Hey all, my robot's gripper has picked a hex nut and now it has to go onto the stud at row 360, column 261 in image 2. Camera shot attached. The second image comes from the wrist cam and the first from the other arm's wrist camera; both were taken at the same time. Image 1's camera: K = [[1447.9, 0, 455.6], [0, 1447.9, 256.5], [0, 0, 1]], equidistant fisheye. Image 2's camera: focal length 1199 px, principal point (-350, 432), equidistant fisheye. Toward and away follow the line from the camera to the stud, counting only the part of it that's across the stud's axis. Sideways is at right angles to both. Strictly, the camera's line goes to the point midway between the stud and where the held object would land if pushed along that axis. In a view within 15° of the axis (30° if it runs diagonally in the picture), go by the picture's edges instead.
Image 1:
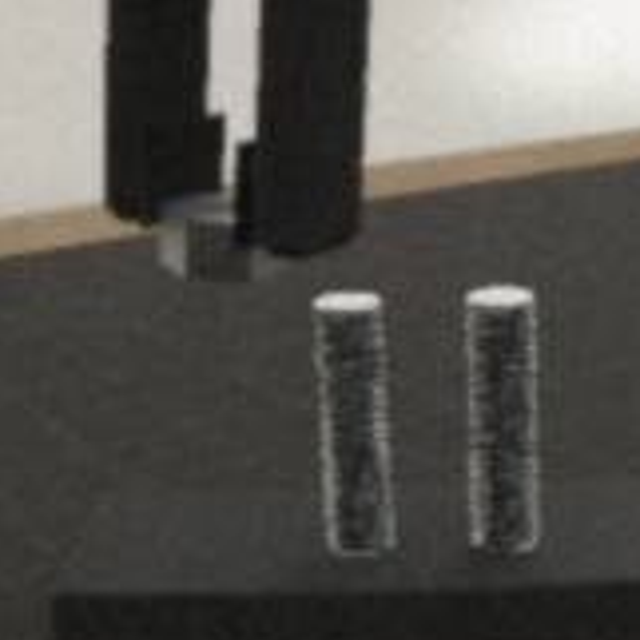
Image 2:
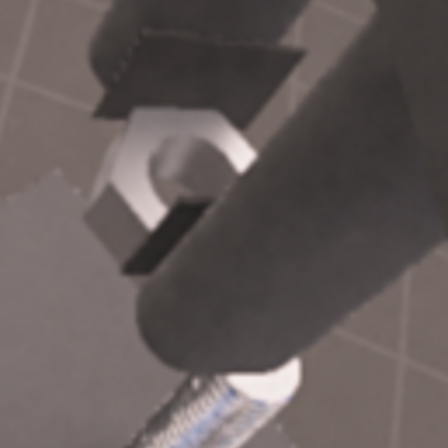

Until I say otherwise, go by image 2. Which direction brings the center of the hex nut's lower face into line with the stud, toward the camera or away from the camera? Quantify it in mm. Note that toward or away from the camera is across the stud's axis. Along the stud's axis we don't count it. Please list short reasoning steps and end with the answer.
Image 2: bottom at (164, 220), stud at (261, 360)
Image 1: bottom at (226, 266), stud at (347, 301)
Let g be the gap along the axis, d the offset away from image 2's camera, and s the offset to the right in image 2
s ≈ -16.9 mm
In image 2 it looks 3.3 mm out along the axis: 0.62 g + 0.78 d + 0.08 s = 3.3
In image 1 it looks 5.6 mm out along the axis: 0.97 g + 0.24 d + 0.03 s = 5.6
Solving: g = 6.0 mm, d = 1.2 mm
Answer: toward, 1.2 mm
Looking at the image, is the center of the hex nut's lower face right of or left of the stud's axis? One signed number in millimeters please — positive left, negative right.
16.9
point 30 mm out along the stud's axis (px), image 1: (338, 89)
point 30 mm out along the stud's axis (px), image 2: (405, 204)
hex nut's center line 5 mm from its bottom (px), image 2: (182, 197)
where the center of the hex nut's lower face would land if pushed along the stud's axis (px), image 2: (144, 251)
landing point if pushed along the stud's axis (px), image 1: (228, 308)
